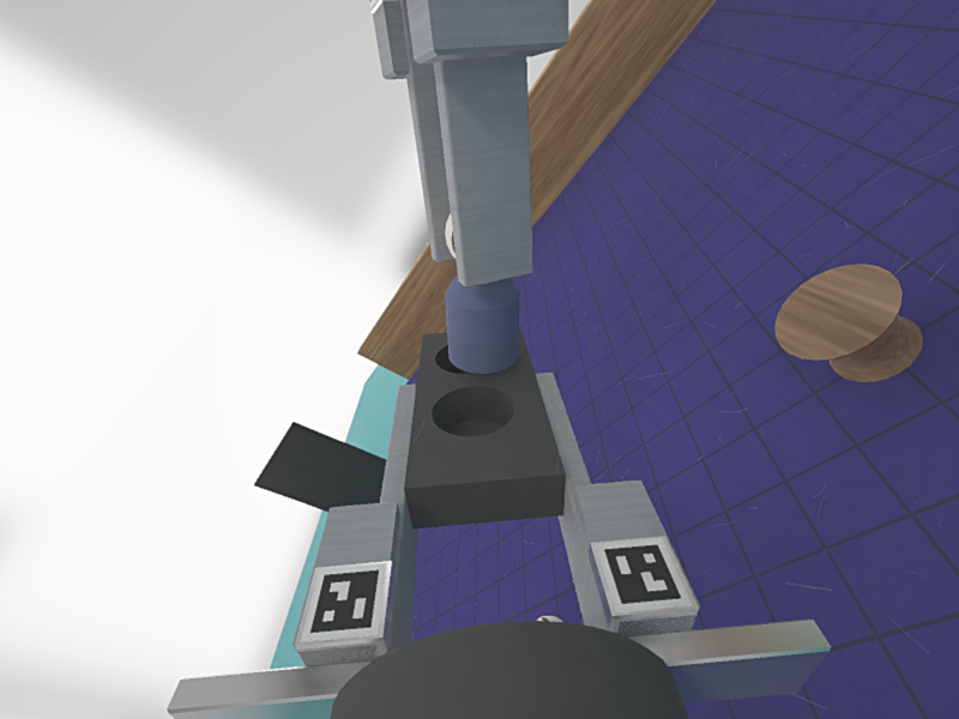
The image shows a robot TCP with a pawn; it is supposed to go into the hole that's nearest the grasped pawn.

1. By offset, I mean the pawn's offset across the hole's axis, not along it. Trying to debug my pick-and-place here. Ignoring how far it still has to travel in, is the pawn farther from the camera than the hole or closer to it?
Closer
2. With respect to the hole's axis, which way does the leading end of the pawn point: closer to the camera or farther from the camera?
farther
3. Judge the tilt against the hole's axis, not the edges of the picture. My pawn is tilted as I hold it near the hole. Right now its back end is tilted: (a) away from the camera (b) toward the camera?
b
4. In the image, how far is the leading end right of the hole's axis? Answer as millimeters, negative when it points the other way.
5.6
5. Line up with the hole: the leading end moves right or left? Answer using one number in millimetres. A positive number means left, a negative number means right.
5.6
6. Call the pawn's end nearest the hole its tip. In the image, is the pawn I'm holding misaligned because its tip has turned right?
No
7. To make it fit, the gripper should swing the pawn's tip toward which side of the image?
Right
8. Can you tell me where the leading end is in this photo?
(483, 355)
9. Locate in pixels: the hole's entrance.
(469, 355)
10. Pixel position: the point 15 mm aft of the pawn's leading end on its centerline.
(482, 321)
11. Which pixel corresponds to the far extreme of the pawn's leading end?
(481, 338)
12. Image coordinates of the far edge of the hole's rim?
(468, 339)
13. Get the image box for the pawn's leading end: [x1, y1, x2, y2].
[450, 338, 516, 374]
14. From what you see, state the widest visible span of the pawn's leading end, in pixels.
66
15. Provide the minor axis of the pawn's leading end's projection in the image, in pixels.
35
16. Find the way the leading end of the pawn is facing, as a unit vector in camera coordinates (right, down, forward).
[0.02, 0.84, 0.54]
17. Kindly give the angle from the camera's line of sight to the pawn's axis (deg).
58
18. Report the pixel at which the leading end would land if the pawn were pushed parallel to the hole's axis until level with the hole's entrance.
(483, 360)
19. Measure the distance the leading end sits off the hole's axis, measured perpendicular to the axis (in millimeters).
7.2
